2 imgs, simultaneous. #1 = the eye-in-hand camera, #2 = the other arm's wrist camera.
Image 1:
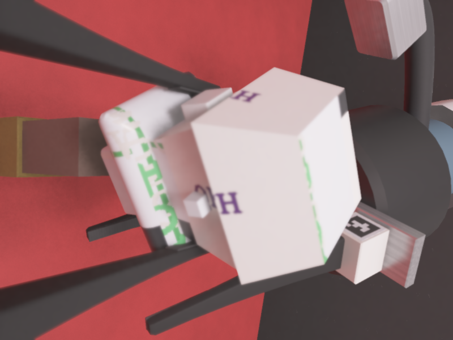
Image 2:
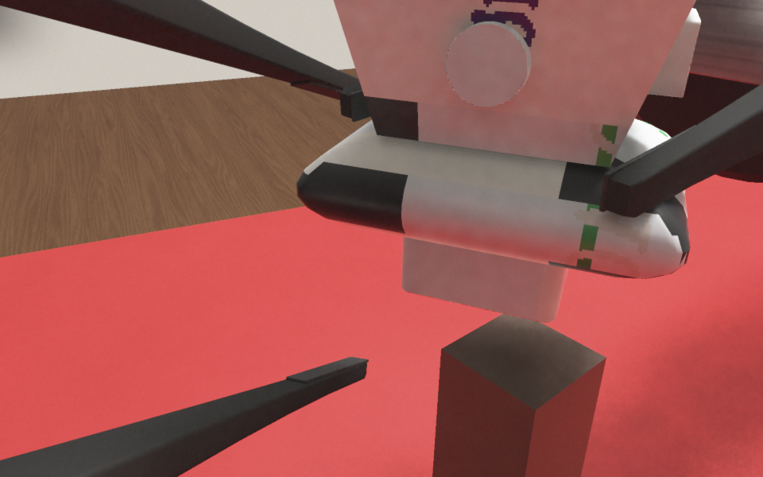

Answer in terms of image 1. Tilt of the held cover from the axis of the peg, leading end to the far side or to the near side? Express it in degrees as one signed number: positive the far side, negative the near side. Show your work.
Leading end at [138, 166]
50 mm back along its center line: [255, 170]
If it were straight, that would be at [255, 171]
The difference has a component of 0.0 px to the near side
At about 1.79 px/mm, that's 0.0 / 1.79 = 0.0 mm
Its tail end leans asin(0.0 / 50) = 0° that way
=> 0
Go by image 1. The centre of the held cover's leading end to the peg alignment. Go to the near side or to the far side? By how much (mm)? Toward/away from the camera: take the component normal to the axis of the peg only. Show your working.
Image 1: leading end at [138, 166], peg at [103, 147]
Image 2: leading end at [490, 270], peg at [523, 353]
Let g be the gap along the axis, d the offset away from image 1's camera, and s the offset downward in image 1
s ≈ 6.8 mm
In image 1 it looks 12.0 mm out along the axis: 0.61 g + 0.79 d - 0.03 s = 12.0
In image 2 it looks 13.2 mm out along the axis: 0.81 g - 0.5 d + 0.32 s = 13.2
Solving: g = 15.7 mm, d = 3.3 mm
=> near side, 3.3 mm
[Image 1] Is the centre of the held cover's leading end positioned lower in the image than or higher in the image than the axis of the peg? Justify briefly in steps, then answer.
Leading end at [138, 166], peg at [103, 147]
Gap along the axis ≈ 15.7 mm
Pushed straight on, it lands at [110, 165]
Its miss has a component of 17.9 px toward the bottom of the picture
Scale that way ≈ 2.62 px/mm
Offset = 17.9 / 2.62 = 6.8 mm
=> lower
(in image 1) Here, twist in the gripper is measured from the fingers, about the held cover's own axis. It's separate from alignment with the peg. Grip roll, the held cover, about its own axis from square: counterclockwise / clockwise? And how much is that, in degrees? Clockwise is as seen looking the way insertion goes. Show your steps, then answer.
Across its leading end, its midline runs from [125, 134] to [149, 197]
Square in the fingers, that would run from [138, 131] to [137, 202]
So it's rolled about 27° counterclockwise
=> counterclockwise, 27°
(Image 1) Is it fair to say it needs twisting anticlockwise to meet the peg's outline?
No
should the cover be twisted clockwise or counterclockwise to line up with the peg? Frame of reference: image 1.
clockwise
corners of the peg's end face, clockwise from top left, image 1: [78, 116], [125, 122], [124, 175], [78, 176]
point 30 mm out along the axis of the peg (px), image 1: [160, 147]
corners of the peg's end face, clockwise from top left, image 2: [440, 348], [513, 307], [606, 357], [535, 410]
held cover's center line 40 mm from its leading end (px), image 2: [516, 37]
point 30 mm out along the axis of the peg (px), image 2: [544, 204]
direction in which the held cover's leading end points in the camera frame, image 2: [-0.02, 0.89, 0.46]
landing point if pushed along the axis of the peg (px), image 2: [482, 342]
